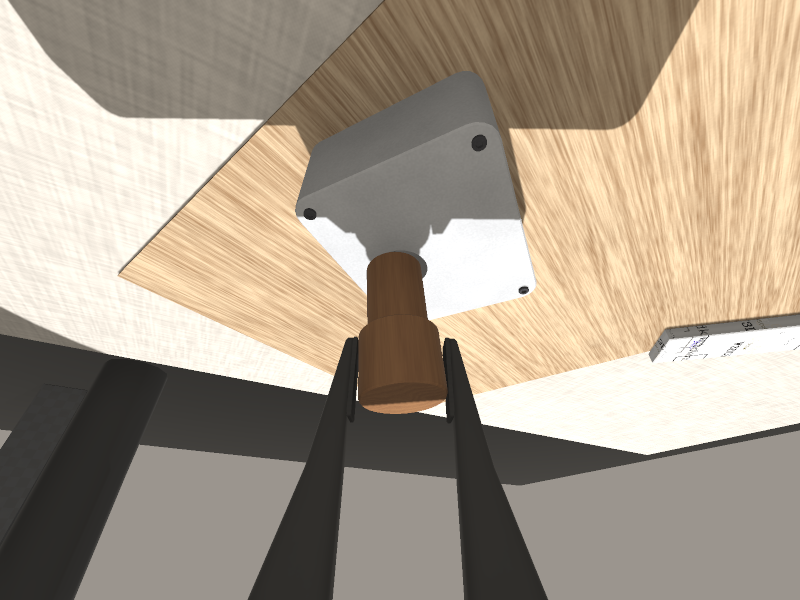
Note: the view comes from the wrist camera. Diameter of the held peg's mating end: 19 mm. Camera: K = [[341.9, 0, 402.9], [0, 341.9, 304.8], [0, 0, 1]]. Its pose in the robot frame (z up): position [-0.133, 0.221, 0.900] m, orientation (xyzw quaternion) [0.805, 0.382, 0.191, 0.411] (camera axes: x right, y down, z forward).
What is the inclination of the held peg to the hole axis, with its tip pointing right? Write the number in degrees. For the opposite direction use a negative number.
-4
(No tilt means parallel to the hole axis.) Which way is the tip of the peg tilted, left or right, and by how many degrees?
Left, 4 degrees
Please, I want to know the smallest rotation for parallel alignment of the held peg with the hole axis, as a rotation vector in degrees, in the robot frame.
[3, -3, 0]
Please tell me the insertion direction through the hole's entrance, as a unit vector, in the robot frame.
[0.00, 0.00, -1.00]
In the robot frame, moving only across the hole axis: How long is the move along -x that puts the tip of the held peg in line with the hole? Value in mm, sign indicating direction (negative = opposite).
-6.3
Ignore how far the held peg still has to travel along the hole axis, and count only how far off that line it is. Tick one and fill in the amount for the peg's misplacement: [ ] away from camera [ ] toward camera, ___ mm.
Toward camera, 6.1 mm
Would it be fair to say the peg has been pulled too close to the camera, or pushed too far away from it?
pulled
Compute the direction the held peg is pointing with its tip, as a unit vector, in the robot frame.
[-0.06, -0.05, -1.00]
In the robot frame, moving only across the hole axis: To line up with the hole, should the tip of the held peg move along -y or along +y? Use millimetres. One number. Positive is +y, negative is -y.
-2.0
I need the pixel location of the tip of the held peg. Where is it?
(393, 267)
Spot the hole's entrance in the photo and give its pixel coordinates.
(400, 269)
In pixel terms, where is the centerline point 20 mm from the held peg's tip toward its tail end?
(397, 314)
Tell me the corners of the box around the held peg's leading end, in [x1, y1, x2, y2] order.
[371, 251, 415, 281]
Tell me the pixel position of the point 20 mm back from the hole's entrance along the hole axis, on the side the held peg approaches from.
(400, 313)
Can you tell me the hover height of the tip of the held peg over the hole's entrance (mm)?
4.5
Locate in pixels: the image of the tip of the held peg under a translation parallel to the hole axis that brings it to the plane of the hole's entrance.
(393, 257)
